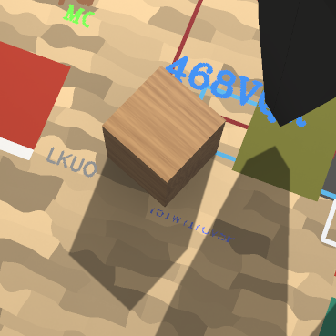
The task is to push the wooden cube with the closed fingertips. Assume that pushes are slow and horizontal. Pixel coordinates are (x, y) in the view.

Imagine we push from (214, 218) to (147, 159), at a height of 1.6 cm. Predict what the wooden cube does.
It slides, and turns clockwise by about 30° (seen from above).
